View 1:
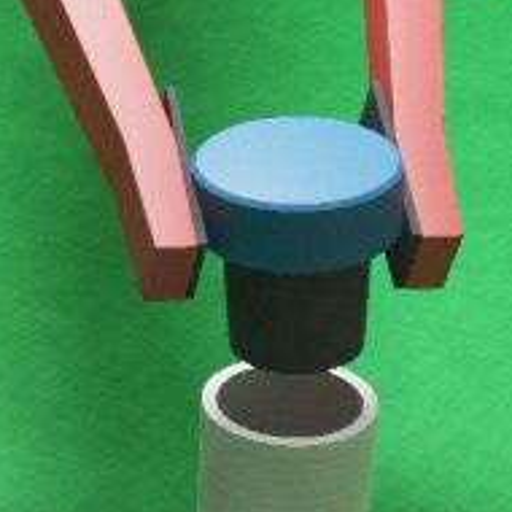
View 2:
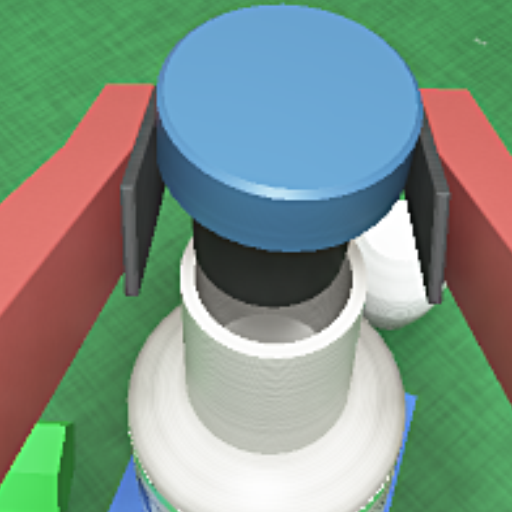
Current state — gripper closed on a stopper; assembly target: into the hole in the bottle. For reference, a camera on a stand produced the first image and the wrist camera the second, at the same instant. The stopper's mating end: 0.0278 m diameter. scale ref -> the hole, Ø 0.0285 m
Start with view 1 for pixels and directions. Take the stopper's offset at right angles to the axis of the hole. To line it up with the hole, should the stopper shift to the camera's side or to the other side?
the camera's side

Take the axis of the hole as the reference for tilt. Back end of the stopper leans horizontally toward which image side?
Left

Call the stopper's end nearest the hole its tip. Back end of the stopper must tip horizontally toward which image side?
Right

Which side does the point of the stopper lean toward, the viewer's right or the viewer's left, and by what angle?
The viewer's right, 2.7°
